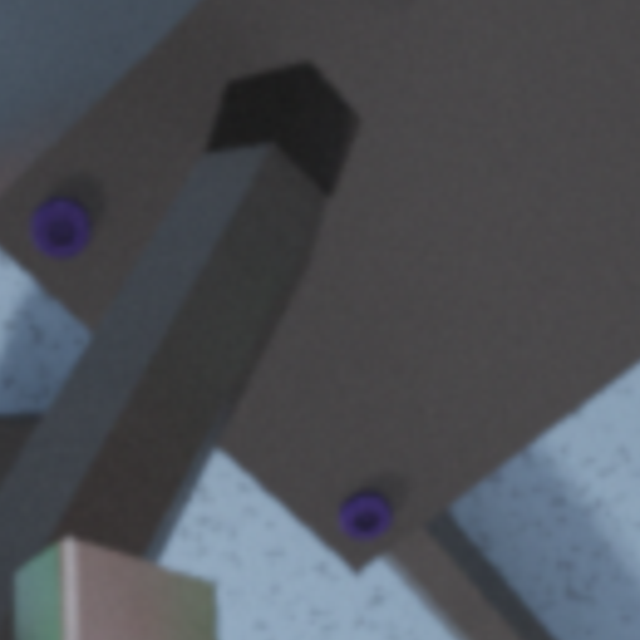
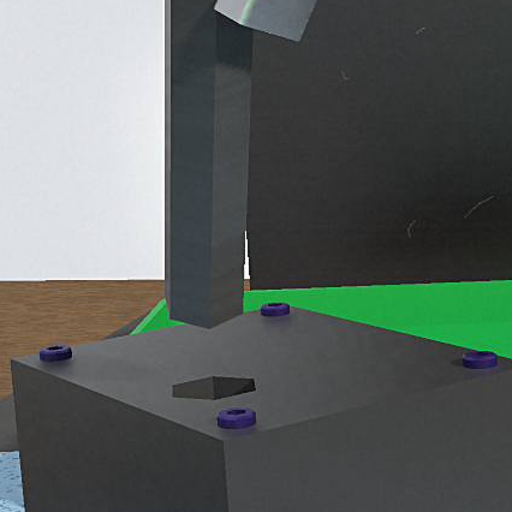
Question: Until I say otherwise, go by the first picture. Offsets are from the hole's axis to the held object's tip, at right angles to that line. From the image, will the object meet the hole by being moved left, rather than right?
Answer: No

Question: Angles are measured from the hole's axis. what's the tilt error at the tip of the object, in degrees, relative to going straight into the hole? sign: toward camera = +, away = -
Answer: +3°

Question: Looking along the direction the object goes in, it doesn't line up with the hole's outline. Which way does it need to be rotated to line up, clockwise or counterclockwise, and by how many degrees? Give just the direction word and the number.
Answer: clockwise 6

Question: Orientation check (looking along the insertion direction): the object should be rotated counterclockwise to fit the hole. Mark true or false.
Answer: False

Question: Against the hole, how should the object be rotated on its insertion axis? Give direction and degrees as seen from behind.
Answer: Clockwise 6°

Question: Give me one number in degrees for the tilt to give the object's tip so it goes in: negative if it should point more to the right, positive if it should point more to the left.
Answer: +25°

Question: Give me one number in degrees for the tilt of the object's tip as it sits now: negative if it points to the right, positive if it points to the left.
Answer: -25°

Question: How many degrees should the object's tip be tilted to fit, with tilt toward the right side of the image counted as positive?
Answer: -25°
